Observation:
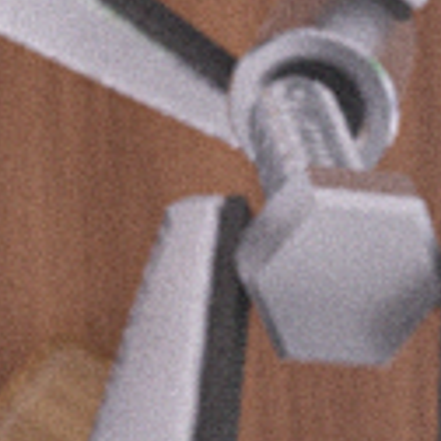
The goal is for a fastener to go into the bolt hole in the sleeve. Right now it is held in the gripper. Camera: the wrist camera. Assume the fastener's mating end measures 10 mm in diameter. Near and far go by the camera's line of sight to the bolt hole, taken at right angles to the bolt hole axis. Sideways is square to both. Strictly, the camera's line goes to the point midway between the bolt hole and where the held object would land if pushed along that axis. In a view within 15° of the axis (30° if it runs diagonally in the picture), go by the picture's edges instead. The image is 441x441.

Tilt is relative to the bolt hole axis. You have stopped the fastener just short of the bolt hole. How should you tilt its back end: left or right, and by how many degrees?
Left, 14°
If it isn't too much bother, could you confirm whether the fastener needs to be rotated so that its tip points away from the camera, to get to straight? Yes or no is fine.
No
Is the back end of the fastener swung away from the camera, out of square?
No
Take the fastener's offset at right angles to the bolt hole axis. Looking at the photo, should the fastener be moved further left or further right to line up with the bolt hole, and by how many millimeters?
Further right, 1.5 mm
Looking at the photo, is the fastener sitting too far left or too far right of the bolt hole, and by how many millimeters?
Too far left, 1.5 mm
